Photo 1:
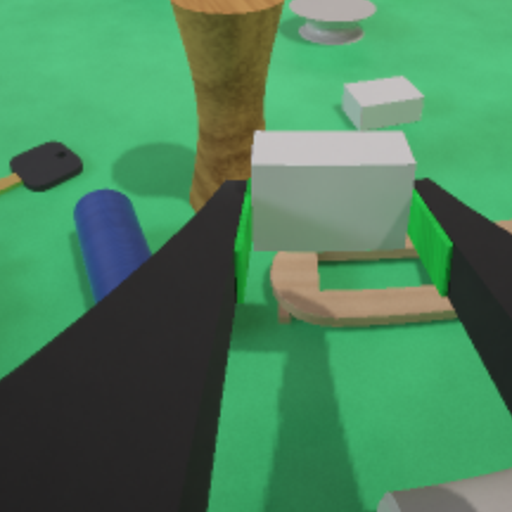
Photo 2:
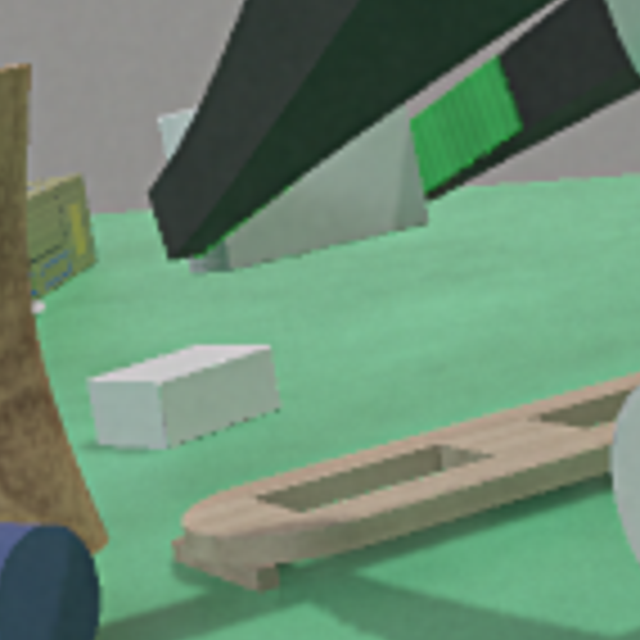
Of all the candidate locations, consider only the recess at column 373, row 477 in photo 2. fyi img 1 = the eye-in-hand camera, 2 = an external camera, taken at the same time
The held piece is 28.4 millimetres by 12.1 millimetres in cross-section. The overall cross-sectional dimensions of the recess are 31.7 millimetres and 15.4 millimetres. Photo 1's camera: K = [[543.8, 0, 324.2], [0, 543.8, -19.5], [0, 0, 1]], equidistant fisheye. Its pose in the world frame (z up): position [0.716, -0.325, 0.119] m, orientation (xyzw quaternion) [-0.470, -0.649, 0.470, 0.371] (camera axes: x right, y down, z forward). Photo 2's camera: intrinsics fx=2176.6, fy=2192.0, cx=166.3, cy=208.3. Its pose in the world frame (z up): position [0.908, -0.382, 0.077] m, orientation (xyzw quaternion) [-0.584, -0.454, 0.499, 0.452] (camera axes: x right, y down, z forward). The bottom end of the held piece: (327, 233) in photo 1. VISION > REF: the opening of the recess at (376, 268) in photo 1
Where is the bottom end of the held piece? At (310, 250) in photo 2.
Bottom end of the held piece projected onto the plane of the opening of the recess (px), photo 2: (358, 532)

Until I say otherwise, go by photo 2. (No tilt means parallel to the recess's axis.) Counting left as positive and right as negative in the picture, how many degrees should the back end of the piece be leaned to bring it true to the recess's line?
-2°

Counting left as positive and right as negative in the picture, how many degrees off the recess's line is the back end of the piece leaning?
2°
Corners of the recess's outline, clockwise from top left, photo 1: (316, 251), (427, 246), (438, 284), (319, 291)
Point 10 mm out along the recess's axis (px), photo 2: (361, 407)

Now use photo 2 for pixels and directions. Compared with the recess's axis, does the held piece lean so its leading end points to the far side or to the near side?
Near side

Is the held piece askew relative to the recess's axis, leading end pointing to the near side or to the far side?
Near side
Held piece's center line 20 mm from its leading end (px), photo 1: (332, 147)

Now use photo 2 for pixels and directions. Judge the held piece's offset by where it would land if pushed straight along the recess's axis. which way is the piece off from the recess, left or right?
left

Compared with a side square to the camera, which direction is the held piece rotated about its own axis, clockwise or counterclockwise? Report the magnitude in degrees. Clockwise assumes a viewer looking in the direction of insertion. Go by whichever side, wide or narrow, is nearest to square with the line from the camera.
Counterclockwise, 28 deg
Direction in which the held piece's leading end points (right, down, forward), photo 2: [0.20, 0.98, 0.02]
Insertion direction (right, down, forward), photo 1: [-0.04, 0.96, 0.28]
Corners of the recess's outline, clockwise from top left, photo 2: (249, 498), (438, 443), (497, 455), (301, 513)
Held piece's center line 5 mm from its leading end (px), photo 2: (302, 210)

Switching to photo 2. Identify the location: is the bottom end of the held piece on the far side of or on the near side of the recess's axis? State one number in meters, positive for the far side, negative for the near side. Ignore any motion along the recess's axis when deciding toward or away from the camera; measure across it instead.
-0.0287

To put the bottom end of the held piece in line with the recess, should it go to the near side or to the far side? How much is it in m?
Far side, 0.0287 m
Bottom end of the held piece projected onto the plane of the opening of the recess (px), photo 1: (320, 339)
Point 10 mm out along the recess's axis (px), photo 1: (380, 243)
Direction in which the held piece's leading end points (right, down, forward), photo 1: [-0.04, 0.98, 0.21]

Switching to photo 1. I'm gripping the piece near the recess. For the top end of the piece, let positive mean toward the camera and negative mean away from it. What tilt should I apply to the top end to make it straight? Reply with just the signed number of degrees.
4

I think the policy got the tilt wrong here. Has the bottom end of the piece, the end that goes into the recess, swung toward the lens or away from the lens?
toward

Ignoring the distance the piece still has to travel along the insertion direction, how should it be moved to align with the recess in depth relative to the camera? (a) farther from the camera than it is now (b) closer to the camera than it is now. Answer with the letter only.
a

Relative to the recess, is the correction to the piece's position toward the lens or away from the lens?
Away from the lens

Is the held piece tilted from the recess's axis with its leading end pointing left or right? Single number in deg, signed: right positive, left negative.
1
